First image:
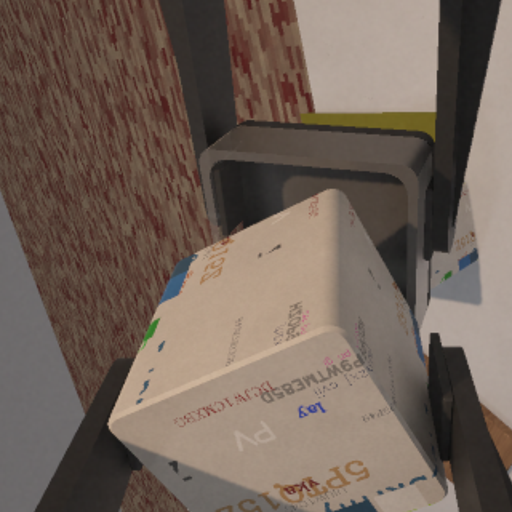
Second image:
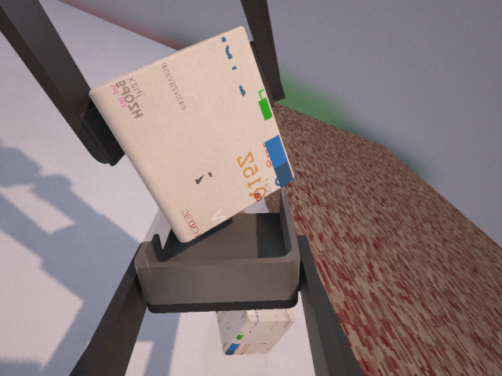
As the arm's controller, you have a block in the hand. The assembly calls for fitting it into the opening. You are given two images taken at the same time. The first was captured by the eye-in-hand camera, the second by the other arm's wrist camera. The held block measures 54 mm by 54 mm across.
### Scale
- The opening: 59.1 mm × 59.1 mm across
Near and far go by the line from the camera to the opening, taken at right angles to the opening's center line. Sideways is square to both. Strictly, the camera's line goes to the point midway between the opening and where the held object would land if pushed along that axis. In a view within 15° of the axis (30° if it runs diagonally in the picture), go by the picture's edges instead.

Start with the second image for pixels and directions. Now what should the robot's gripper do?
Tilt the block's rear end 18° right, pivoting on its leading end. Twist it 25° clockwise, as seen from its rear end. Move the block 7 mm to the near side. Then guide it straight in.
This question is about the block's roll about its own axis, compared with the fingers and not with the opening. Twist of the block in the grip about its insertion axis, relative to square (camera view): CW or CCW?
CCW
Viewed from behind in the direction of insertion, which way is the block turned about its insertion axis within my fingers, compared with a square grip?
Anticlockwise
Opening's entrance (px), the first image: (309, 257)
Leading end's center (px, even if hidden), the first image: (299, 297)
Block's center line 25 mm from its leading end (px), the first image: (294, 352)
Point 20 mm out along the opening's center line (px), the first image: (284, 295)
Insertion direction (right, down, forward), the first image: [0.31, -0.51, 0.81]
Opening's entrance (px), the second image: (222, 216)
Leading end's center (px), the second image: (221, 189)
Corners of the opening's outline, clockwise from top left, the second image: (172, 188), (279, 184), (293, 256), (139, 262)
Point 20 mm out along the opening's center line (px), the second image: (218, 178)
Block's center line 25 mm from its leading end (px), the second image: (198, 142)
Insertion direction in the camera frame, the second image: [0.04, 0.88, 0.48]
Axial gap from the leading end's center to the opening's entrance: 10 mm
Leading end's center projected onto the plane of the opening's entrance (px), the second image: (223, 207)
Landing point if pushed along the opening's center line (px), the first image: (311, 278)
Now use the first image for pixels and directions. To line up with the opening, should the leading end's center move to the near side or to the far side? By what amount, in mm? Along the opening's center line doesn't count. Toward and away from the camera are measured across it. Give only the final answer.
6 mm to the near side
